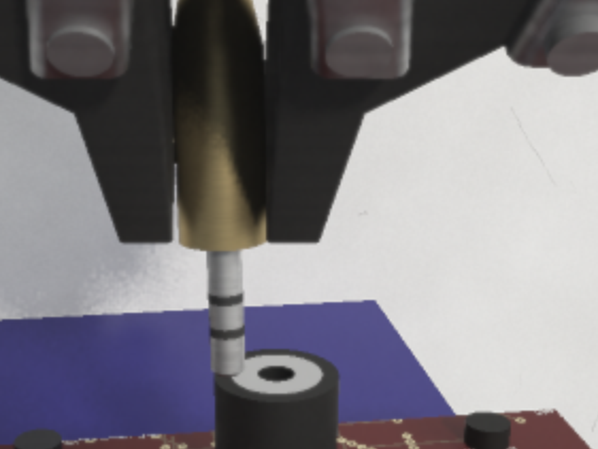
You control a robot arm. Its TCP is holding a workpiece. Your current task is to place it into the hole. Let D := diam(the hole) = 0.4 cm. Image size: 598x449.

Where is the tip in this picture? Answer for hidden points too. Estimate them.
(228, 372)

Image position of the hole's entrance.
(276, 373)

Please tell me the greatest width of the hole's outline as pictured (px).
38 px

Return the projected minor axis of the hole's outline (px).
16 px

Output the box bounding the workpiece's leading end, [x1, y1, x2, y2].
[216, 368, 240, 377]

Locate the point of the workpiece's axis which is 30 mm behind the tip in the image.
(217, 74)

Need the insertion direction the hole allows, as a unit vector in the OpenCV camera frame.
[0.01, 0.95, 0.33]

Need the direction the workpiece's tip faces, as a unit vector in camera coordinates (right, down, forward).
[0.04, 0.96, 0.28]

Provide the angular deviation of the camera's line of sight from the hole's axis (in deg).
65°

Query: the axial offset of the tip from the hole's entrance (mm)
2.1 mm

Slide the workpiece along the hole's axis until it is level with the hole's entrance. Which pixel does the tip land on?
(228, 391)

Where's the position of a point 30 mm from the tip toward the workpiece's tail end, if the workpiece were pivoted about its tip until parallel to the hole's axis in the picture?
(224, 76)

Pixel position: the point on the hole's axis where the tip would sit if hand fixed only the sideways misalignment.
(276, 356)

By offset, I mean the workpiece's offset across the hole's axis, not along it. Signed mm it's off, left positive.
5.0 mm

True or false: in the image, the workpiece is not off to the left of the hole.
False

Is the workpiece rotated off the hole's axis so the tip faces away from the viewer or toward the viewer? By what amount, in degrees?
toward, 3°

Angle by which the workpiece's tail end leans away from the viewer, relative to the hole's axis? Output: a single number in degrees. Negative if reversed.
+3

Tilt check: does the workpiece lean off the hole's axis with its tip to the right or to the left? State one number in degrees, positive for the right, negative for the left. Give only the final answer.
+1

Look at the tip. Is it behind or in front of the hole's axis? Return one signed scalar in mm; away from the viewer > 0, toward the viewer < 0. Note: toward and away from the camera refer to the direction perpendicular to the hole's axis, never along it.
-4.1

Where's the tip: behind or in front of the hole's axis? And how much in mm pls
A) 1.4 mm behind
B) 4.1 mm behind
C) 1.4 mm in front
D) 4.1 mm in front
D

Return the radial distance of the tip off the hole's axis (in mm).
6.5 mm
